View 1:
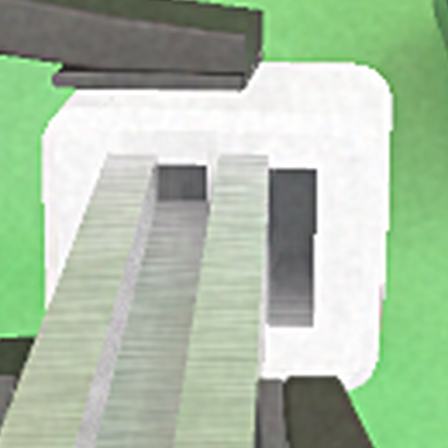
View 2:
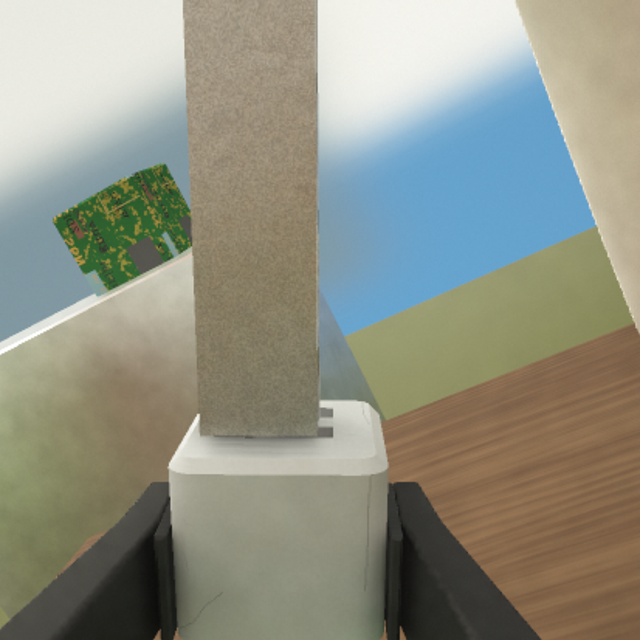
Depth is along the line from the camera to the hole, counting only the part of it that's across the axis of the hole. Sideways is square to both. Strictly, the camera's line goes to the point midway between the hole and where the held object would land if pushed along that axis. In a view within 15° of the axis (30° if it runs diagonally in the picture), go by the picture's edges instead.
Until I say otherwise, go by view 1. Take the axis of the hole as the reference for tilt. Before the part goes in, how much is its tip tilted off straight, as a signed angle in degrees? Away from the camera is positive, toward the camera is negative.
+2°
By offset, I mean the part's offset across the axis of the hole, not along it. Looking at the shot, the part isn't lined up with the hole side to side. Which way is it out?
Left
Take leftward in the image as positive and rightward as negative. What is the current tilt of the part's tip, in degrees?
4°
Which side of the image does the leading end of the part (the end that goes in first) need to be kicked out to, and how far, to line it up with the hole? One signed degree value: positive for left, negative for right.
-4°
